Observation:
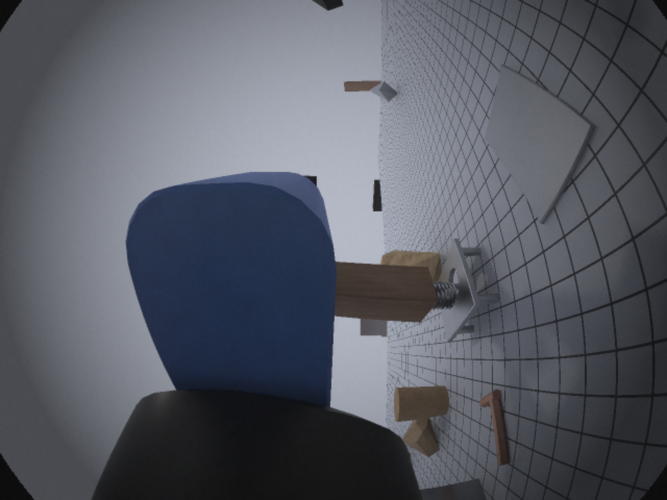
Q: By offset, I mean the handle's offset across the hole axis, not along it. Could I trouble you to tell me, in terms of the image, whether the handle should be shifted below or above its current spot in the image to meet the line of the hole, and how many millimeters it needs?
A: Above, 8 mm
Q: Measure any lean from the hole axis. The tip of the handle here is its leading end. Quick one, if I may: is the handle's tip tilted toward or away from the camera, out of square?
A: Away
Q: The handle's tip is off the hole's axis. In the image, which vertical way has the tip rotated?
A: Down
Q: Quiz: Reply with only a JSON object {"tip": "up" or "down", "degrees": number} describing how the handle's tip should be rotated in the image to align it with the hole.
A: {"tip": "up", "degrees": 5}
